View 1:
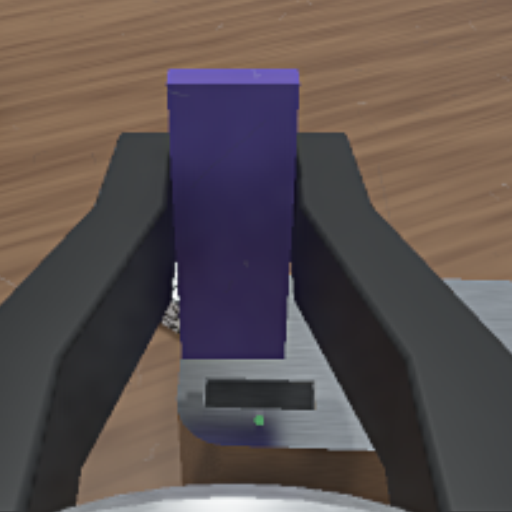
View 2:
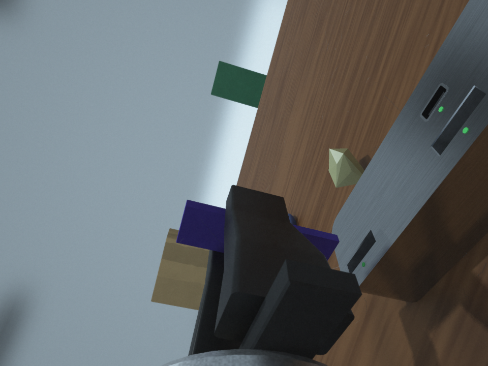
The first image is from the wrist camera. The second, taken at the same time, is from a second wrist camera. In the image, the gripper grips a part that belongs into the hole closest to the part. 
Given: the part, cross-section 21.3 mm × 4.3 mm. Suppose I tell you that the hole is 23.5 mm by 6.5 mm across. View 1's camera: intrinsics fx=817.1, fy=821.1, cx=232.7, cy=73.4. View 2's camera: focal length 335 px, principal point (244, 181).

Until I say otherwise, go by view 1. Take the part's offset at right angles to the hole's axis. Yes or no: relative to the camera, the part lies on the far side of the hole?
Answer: Yes

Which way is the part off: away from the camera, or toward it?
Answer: away

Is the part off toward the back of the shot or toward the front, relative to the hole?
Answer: Toward the back

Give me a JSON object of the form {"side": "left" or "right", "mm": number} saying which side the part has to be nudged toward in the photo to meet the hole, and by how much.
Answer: {"side": "right", "mm": 5.7}

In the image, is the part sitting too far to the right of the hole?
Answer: No

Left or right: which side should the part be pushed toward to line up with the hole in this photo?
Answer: right
